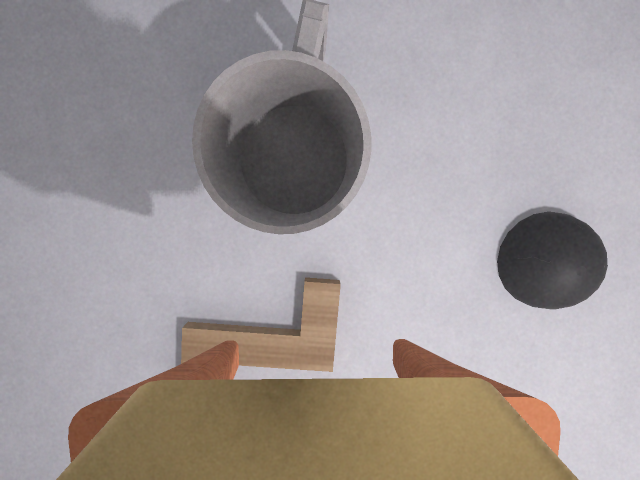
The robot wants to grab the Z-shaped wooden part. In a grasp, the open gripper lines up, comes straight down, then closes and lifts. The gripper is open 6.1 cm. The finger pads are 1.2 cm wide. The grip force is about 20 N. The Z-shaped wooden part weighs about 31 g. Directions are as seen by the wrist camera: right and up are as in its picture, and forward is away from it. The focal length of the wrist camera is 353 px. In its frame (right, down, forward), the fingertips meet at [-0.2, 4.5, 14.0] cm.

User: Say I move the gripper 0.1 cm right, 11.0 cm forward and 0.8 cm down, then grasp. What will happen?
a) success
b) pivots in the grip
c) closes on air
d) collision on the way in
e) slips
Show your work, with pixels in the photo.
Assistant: Open fingertips: [275, 315] and [362, 315]
Their height above the table: 0.5 cm
Way in: clear.
The fingers overlap it by 0.7 cm from their tips.
Width at the pads: 2.4 cm
Once gripped, the pads press on it about 5° from head-on.
Weight: about 31 g
Center of mass: [259, 346], 4.8 cm horizontally from the middle of where it's gripped
The pads can hold that.
Answer: a

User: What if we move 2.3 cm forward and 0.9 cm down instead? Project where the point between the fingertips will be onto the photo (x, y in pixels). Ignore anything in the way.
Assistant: [316, 357]

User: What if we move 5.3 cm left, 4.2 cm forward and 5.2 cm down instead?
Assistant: [214, 428]

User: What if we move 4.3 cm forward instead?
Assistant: [317, 326]

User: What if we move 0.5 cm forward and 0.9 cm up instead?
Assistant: [316, 328]

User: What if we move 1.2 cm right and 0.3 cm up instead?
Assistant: [345, 346]

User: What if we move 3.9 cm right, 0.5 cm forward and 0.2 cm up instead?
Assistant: [412, 344]
